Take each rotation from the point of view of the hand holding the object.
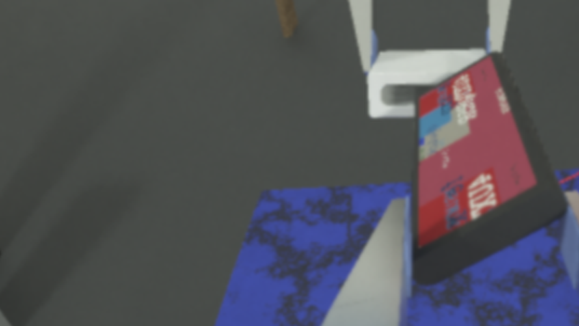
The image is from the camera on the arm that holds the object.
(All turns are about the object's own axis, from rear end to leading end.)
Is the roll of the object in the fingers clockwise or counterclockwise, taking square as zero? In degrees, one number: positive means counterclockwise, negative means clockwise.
+30
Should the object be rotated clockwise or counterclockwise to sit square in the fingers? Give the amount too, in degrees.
Clockwise, 30°
